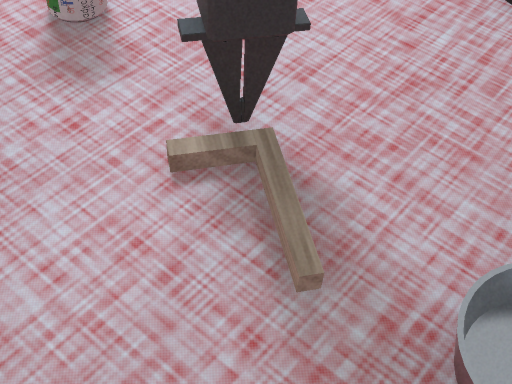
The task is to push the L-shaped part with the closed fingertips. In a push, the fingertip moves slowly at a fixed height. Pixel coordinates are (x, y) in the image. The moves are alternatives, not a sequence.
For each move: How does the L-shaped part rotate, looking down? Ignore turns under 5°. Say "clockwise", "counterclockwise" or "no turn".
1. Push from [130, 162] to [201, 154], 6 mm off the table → clockwise
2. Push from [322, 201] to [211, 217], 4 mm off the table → clockwise
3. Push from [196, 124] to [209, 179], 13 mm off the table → counterclockwise
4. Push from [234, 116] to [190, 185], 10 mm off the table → counterclockwise
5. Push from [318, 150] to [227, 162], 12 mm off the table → counterclockwise
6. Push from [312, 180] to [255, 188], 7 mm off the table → no turn
